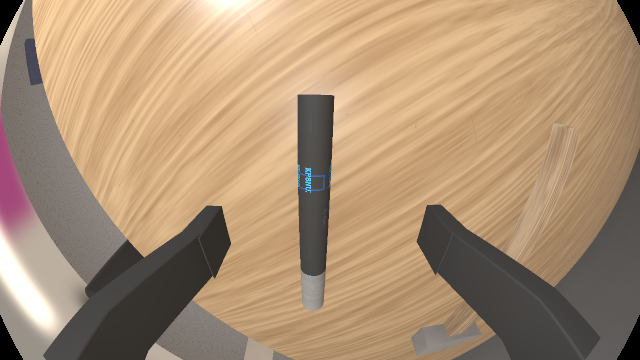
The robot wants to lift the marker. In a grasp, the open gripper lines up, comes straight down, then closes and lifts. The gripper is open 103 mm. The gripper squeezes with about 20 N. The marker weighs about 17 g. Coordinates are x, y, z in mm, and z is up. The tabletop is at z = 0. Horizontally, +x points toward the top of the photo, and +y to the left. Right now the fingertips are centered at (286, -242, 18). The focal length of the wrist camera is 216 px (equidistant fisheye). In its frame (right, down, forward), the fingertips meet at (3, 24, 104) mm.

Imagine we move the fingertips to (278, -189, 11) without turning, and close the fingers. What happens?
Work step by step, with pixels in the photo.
Open fingertips: (162, 224) and (321, 232)
Their height above the table: 11 mm
Way in: a finger hits the marker at (322, 218).
Answer: A finger hits the marker on the way in.

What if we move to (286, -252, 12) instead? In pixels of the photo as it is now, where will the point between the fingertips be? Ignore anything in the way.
(343, 220)

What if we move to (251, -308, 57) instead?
(451, 312)

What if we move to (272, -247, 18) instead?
(334, 248)

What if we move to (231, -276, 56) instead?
(386, 341)

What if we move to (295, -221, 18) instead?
(280, 213)
